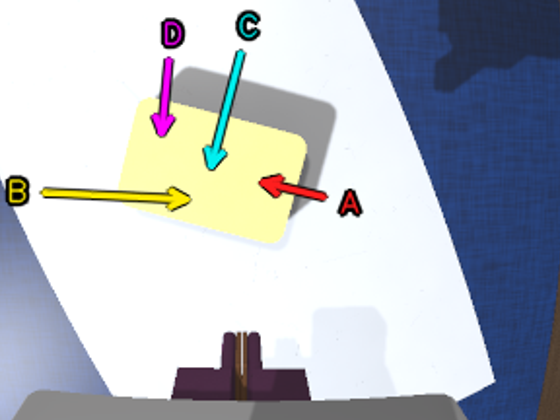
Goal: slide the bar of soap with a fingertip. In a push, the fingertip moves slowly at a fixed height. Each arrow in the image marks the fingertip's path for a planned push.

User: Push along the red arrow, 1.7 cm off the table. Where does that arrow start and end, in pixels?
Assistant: From (323, 196) to (263, 182)

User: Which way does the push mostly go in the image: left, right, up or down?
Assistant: left

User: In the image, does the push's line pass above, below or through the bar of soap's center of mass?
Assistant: Through it

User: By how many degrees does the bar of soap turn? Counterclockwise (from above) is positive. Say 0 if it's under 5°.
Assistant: 0
